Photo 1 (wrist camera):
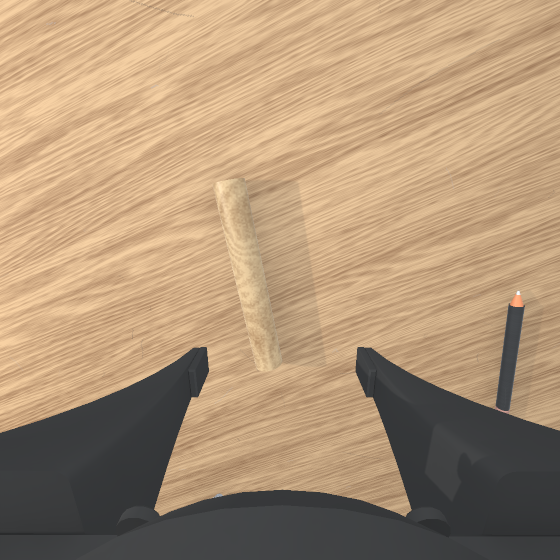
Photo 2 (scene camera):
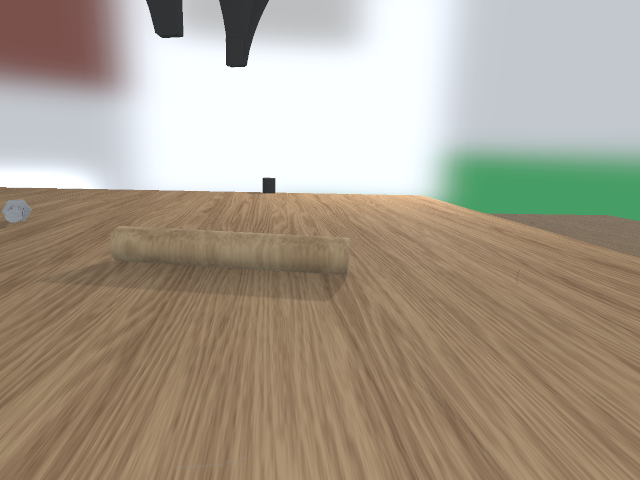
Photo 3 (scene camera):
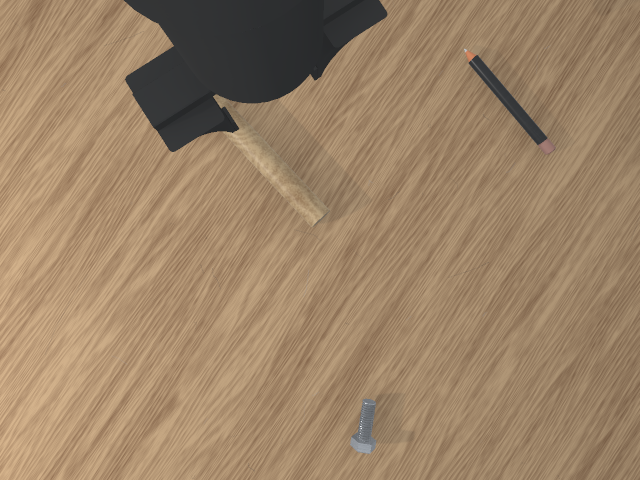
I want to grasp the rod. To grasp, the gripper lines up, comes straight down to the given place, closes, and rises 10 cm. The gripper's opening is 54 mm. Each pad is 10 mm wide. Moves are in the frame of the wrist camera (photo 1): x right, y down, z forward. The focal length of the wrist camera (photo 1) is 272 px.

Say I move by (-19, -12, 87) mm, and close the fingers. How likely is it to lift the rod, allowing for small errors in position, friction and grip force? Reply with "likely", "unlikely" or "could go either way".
unlikely
